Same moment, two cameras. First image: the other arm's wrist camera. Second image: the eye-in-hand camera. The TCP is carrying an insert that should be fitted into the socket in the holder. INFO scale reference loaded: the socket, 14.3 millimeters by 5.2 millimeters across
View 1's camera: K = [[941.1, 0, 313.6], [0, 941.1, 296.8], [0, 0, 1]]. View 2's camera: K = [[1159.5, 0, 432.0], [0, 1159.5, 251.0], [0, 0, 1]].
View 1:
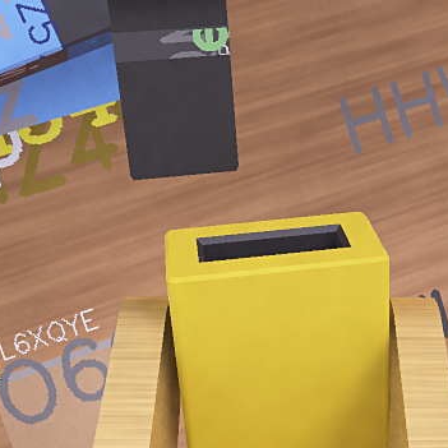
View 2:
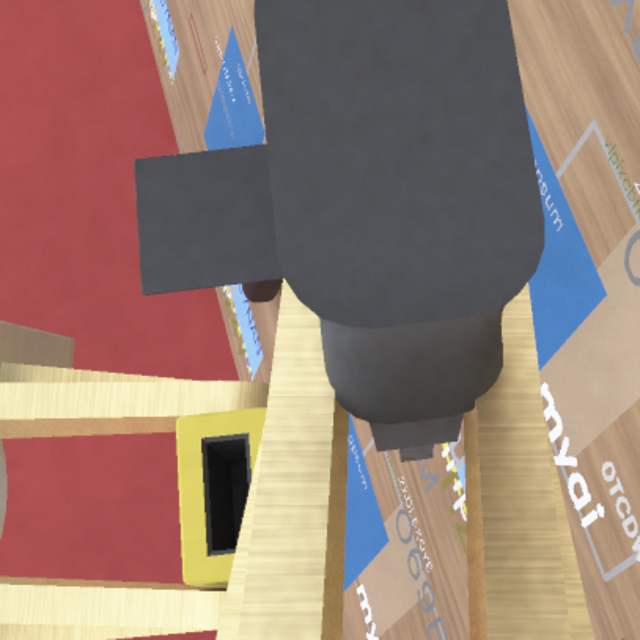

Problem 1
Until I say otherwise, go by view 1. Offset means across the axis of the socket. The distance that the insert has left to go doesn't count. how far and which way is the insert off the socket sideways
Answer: 9.2 mm left

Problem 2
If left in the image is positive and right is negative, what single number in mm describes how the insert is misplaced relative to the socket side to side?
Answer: +9.2 mm

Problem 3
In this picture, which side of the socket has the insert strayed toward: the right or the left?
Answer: It has strayed toward the left.

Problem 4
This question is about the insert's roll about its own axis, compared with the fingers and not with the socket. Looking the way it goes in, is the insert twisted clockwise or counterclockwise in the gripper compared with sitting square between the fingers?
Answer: It's twisted counterclockwise in the gripper.

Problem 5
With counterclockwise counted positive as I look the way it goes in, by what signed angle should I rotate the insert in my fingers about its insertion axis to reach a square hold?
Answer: -7°

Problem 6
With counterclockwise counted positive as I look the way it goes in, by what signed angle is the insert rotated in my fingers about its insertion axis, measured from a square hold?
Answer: 7°

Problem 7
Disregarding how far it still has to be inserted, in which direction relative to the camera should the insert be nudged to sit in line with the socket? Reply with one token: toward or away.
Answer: toward

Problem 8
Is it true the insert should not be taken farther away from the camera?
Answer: Yes
